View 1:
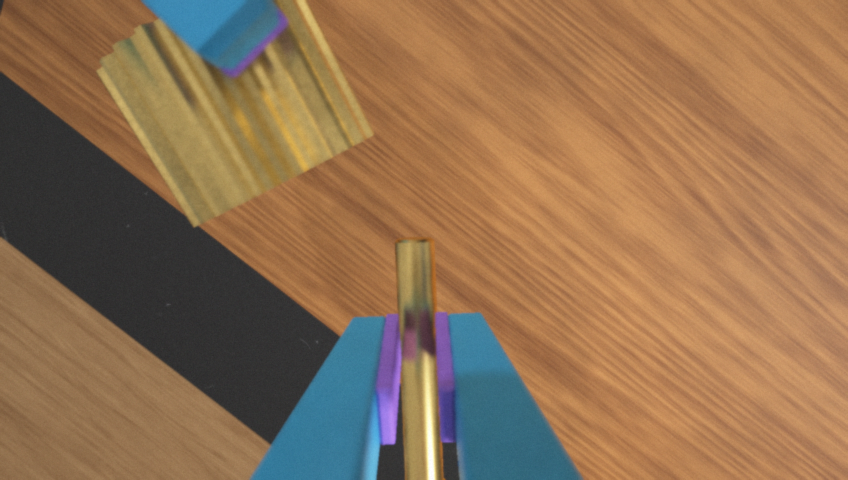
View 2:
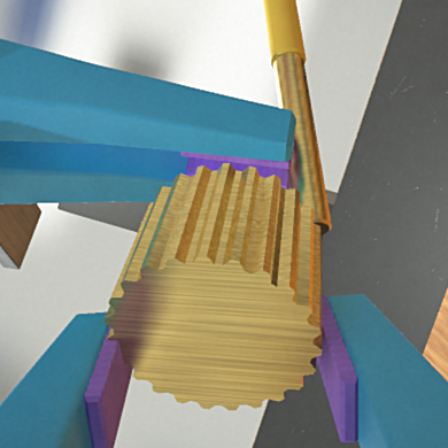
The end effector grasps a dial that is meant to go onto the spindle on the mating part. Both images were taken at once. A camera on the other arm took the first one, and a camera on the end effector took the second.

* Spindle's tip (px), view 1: (414, 238)
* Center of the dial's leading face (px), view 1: (286, 178)
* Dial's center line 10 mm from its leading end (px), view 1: (251, 116)
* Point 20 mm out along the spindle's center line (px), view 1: (409, 126)
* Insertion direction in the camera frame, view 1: [0.04, 1.00, 0.09]
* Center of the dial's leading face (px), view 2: (231, 240)
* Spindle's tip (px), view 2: (313, 230)
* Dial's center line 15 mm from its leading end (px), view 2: (219, 304)
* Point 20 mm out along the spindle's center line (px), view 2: (328, 325)
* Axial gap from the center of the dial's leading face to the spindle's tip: 11 mm
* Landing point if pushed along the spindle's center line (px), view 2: (228, 185)
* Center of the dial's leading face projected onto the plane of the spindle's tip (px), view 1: (291, 252)
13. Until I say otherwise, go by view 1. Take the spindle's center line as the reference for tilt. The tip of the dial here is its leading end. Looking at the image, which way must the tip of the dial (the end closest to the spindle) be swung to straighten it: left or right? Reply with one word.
left
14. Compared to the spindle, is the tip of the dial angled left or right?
Right.
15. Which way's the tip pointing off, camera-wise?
Away from the camera.
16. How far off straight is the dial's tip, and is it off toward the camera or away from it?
7°, away from the camera
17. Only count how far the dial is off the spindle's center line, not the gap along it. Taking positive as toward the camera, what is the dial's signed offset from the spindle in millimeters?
+14 mm
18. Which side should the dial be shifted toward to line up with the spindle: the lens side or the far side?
the far side
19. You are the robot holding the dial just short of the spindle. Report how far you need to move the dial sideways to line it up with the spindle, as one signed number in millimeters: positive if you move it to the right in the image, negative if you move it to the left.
+20 mm
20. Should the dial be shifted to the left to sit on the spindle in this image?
No
